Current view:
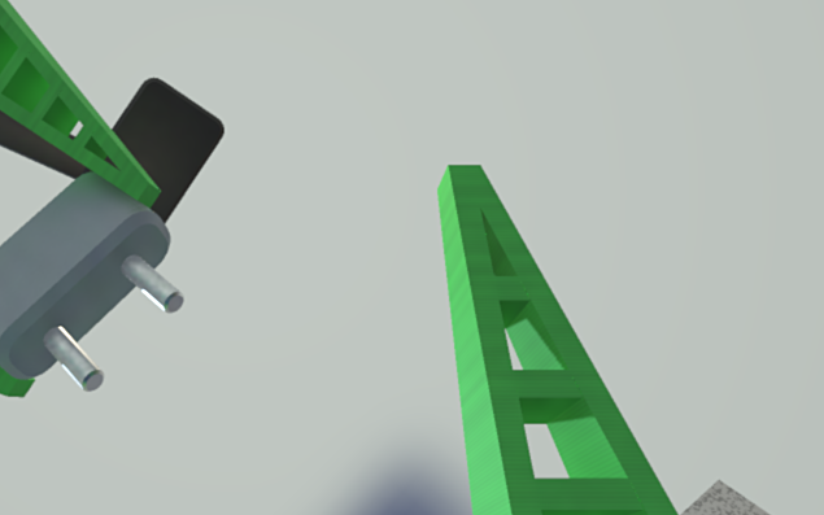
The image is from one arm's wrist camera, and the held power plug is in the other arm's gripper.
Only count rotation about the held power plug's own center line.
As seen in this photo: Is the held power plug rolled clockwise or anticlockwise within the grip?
clockwise
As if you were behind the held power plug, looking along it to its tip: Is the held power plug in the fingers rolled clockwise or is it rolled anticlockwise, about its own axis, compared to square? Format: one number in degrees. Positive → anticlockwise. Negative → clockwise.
+16.2
